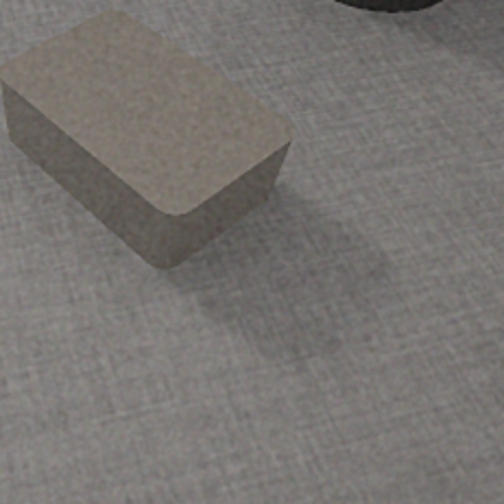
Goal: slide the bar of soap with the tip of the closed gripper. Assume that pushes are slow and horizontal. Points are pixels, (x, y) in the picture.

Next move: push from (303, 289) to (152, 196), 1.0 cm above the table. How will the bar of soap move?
It slides, and turns clockwise by about 15° (seen from above).
